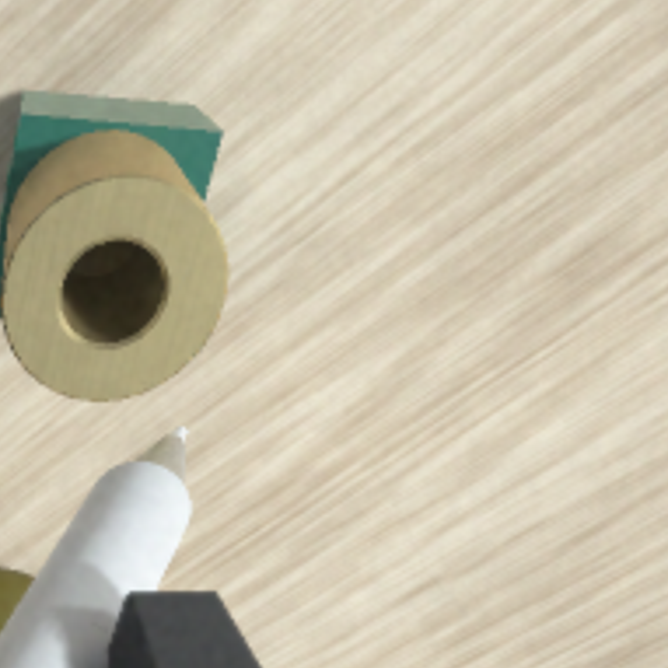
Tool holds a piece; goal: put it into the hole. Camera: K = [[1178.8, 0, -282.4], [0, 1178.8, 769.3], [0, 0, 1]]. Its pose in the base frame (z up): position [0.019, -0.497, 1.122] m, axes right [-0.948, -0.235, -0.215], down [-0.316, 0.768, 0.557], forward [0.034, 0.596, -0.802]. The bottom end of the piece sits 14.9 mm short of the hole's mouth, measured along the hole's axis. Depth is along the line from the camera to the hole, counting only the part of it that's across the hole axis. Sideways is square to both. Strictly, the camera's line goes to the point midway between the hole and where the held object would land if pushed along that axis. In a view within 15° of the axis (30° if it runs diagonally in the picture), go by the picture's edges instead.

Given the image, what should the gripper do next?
Tilt the piece's tail end 17 degrees right, pivoting on its leading end. Move the piece 3.6 mm left and 15.1 mm toward the camera. Then push it straight in.
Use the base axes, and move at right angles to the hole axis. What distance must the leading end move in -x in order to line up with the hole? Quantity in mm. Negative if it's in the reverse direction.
-12.4
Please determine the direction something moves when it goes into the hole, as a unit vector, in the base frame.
[0.00, 0.00, -1.00]
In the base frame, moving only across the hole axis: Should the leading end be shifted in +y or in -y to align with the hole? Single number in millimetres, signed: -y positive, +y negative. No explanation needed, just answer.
9.4
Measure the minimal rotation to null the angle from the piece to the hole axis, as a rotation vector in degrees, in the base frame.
[10, -14, 0]
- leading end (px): (181, 430)
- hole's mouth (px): (111, 294)
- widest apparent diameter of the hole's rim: 110 px
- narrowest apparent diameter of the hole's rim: 96 px
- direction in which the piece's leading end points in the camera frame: [0.48, -0.58, 0.66]
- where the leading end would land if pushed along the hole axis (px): (170, 393)
